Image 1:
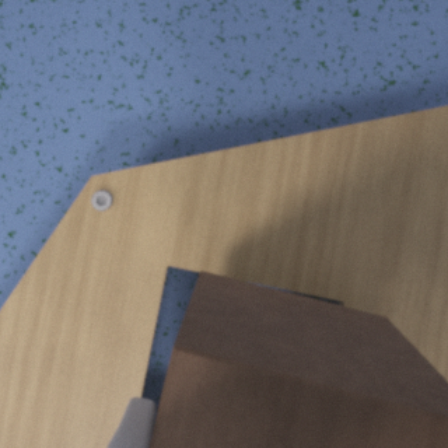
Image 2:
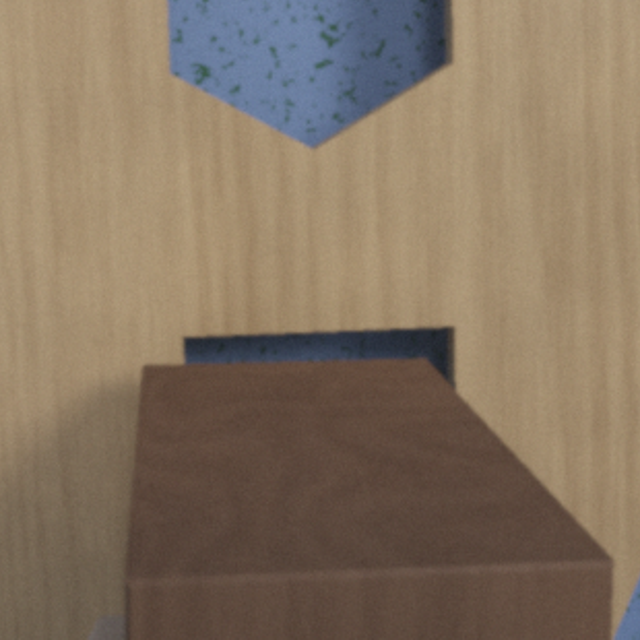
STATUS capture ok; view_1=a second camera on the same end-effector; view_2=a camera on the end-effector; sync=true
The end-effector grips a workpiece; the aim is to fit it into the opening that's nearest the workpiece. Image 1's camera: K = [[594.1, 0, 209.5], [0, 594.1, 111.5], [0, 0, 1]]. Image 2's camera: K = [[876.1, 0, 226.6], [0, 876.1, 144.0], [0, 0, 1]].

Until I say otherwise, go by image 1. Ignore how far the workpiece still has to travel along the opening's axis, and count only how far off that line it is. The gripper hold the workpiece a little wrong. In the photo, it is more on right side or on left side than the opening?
Right side
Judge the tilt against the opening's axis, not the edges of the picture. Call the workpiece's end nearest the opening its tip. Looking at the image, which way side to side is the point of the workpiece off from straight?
Right
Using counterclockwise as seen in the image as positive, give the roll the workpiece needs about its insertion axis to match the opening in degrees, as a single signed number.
2.0
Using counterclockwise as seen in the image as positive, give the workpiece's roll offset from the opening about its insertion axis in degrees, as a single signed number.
-2.0
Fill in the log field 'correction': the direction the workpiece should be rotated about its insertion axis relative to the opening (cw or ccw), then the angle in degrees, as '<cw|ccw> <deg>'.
ccw 2.0
